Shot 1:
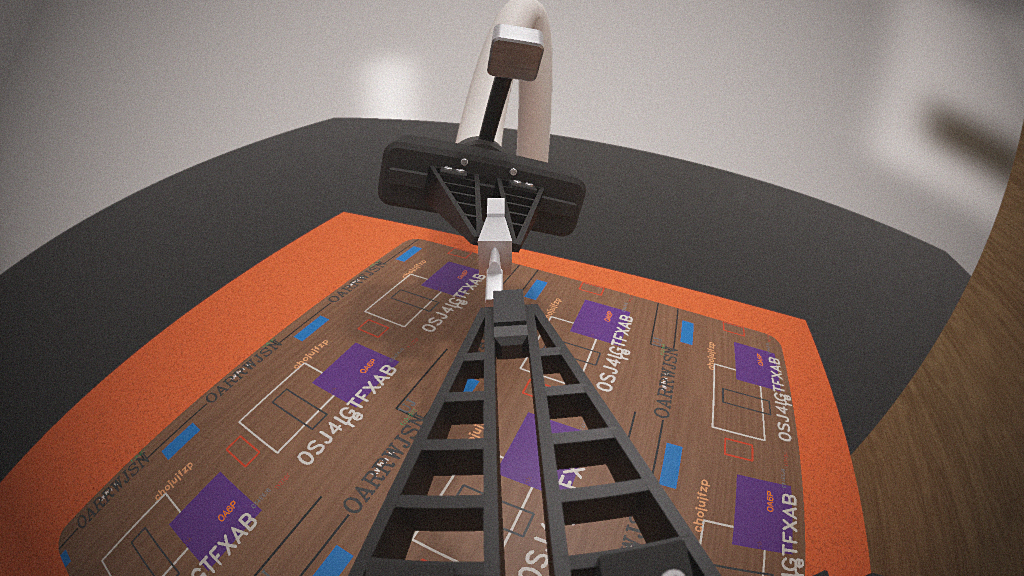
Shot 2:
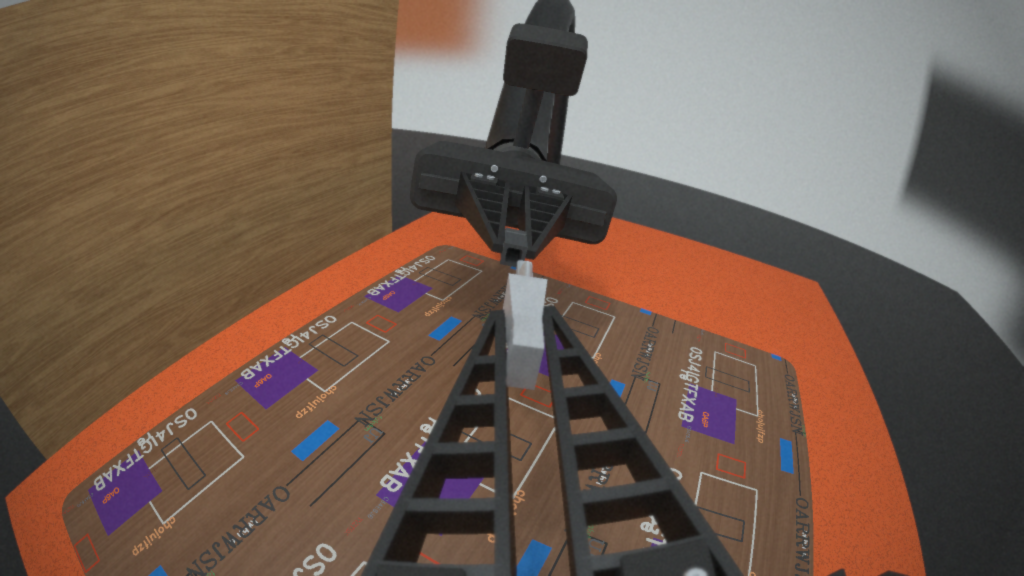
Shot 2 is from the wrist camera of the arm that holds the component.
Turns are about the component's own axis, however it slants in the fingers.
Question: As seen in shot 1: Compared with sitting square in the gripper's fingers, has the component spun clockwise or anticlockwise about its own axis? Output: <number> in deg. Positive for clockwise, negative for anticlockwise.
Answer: -14
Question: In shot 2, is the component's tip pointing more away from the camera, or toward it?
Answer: Away
